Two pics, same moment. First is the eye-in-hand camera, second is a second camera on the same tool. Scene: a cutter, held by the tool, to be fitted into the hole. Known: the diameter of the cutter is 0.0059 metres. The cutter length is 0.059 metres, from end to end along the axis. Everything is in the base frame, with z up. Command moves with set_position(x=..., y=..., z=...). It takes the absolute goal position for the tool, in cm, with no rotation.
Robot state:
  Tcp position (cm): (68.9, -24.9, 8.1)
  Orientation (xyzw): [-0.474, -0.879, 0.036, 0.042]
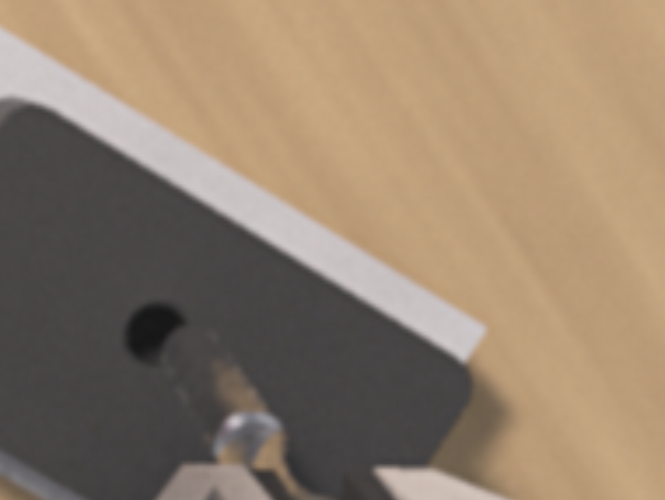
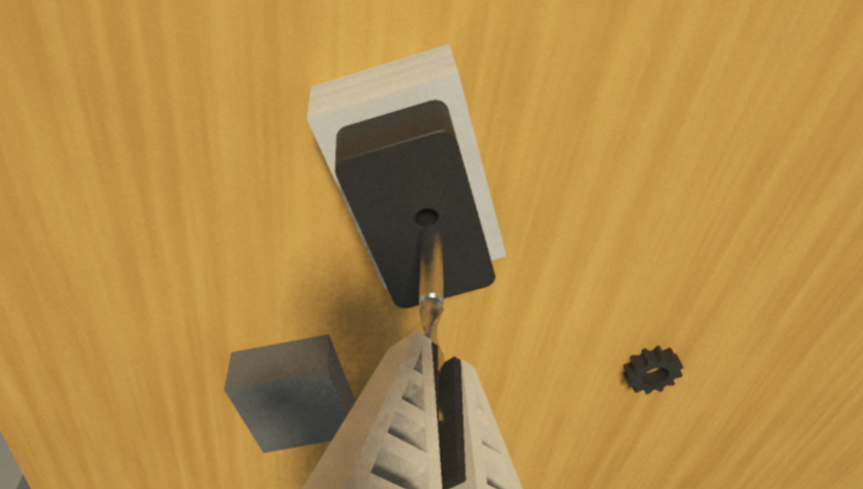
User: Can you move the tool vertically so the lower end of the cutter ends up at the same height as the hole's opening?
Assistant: set_position(x=68.9, y=-24.9, z=7.9)
